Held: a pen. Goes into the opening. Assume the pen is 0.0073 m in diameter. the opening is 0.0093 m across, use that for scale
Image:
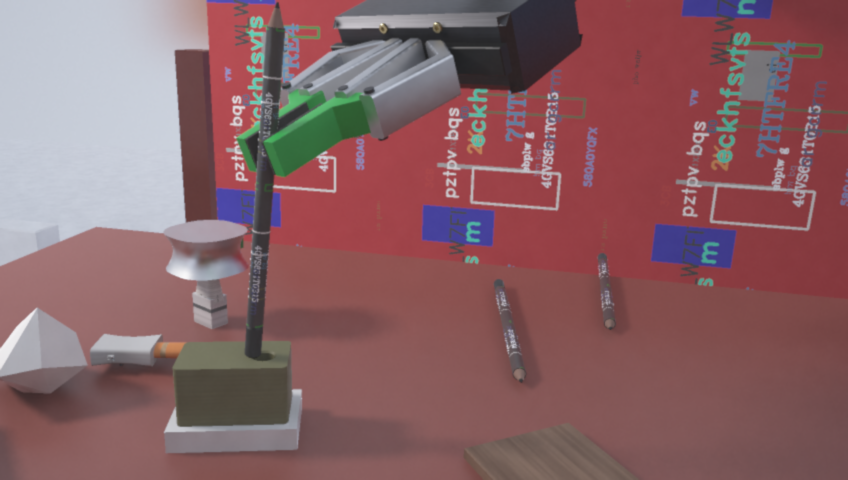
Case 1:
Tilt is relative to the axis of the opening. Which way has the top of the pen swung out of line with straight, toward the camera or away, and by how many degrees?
Toward the camera, 2.0°
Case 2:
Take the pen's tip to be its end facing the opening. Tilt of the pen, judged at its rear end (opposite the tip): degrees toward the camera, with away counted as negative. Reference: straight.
2.0°
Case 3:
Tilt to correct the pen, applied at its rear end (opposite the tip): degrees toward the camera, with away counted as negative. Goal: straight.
-2.0°
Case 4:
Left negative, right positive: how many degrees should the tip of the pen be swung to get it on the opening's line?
5.6°
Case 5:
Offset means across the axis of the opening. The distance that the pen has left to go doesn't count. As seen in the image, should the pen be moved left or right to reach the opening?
Right
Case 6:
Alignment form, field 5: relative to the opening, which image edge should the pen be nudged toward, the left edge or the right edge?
Right edge
